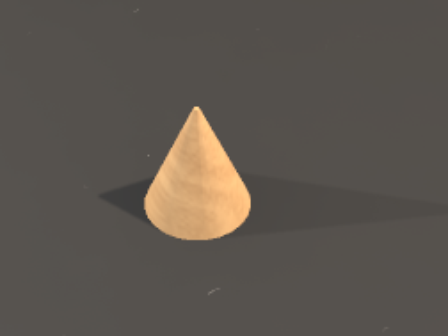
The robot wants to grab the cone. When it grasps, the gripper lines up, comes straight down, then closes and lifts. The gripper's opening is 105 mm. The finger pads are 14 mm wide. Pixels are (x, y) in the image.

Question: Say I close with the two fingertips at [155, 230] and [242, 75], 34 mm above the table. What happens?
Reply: It's held firmly, and lifts cleanly.
